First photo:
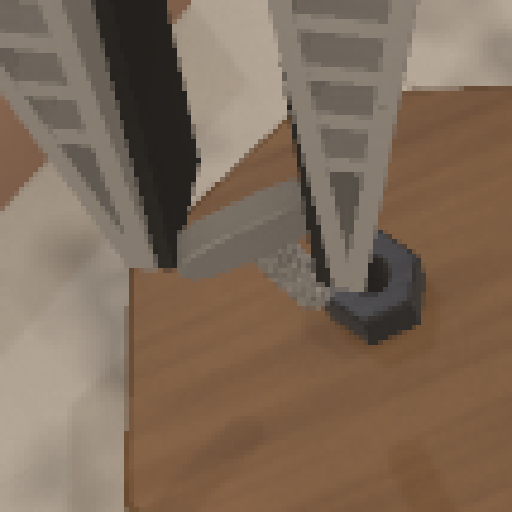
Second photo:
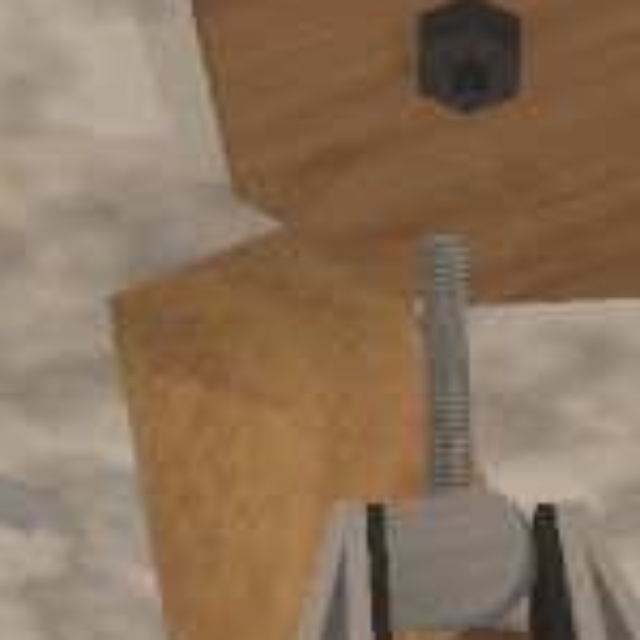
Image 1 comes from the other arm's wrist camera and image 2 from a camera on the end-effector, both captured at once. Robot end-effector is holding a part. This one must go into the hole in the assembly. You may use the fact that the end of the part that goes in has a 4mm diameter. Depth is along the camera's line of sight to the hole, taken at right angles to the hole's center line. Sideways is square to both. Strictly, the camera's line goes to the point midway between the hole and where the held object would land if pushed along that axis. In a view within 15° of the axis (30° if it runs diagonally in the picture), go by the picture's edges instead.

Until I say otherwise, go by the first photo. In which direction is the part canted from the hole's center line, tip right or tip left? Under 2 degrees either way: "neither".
right
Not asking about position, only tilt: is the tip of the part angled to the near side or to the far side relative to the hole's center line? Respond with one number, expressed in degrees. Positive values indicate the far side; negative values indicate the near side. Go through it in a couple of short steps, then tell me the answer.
Tip at (312, 289)
30 mm back along its center line: (246, 222)
If it were straight, that would be at (246, 141)
The difference has a component of 70.6 px to the near side
At about 10.89 px/mm, that's 70.6 / 10.89 = 6.5 mm
Its tail end leans asin(6.5 / 30) = 13° that way, so its tip points to the far side
So: +13
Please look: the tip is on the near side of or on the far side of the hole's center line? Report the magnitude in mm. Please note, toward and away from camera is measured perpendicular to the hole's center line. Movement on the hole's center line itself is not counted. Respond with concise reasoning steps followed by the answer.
The first photo: tip at (312, 289), hole at (369, 274)
The second photo: tip at (443, 245), hole at (469, 77)
Let g be the gap along the axis, d the offset away from the first photo's camera, and s the offset to the right in the first photo
s ≈ -5.6 mm
In the first photo it looks 0.5 mm out along the axis: 0.44 g + 0.9 d + 0.02 s = 0.5
In the second photo it looks 14.7 mm out along the axis: 0.7 g - 0.65 d - 0.3 s = 14.7
Solving: g = 13.2 mm, d = -5.8 mm
So: near side, 5.8 mm
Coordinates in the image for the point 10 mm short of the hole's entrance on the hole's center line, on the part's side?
(351, 231)
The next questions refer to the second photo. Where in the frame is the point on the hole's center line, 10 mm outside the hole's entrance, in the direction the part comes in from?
(471, 158)
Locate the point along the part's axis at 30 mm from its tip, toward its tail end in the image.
(452, 592)
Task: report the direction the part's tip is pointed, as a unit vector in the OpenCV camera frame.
[0.02, -0.77, 0.64]
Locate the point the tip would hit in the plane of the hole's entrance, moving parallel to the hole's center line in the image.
(442, 136)
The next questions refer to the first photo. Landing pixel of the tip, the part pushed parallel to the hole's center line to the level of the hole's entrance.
(337, 344)
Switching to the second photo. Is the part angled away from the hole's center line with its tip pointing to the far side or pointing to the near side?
near side
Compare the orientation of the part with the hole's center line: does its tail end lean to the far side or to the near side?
far side
